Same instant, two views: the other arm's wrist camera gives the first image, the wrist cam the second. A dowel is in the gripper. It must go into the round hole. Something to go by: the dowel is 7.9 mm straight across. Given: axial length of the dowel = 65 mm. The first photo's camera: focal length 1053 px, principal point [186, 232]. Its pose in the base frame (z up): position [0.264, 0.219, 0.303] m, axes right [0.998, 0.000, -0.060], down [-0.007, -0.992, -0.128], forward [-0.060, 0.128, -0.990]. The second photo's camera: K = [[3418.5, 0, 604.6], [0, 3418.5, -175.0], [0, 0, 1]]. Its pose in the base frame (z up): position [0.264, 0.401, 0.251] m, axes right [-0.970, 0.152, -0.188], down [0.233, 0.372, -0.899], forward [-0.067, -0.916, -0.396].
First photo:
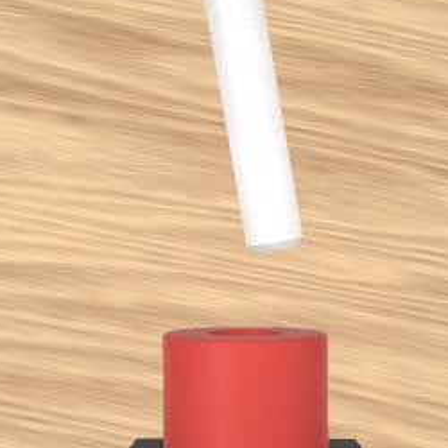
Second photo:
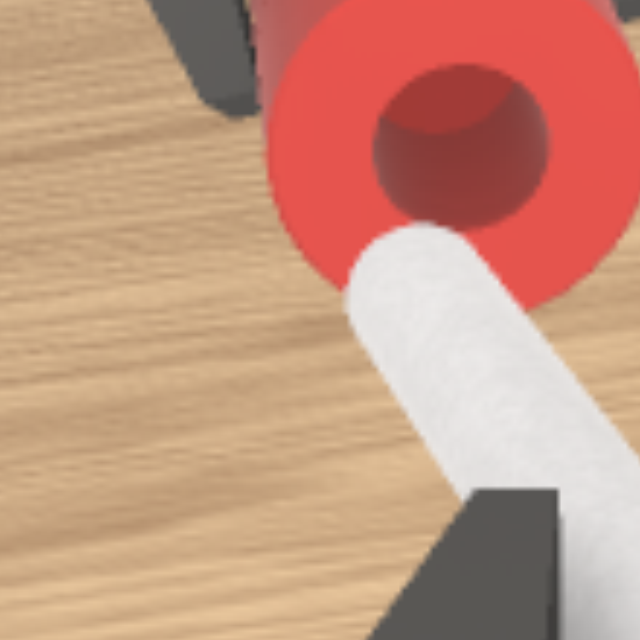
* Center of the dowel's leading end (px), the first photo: [276, 249]
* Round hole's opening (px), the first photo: [244, 332]
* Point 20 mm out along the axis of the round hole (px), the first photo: [243, 187]
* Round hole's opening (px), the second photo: [461, 148]
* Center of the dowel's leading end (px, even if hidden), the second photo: [412, 287]
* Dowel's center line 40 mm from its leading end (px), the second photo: [614, 573]
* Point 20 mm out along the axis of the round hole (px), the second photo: [495, 283]
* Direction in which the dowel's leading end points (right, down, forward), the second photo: [-0.28, -0.19, 0.94]
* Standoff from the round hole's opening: 11.5 mm
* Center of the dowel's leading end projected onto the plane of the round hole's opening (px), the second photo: [397, 210]
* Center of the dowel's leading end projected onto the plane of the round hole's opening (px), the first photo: [276, 331]
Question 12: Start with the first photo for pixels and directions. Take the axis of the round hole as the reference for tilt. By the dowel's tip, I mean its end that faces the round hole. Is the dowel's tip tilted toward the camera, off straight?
No.
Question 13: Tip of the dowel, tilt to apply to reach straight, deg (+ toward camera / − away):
2.3°
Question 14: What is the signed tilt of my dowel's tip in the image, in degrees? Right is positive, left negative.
9.2°
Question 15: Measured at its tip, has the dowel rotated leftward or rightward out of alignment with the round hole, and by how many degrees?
Rightward, 9.2°
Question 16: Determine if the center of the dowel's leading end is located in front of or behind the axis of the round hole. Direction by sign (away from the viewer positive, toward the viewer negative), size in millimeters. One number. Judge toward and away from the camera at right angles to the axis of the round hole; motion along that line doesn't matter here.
2.8
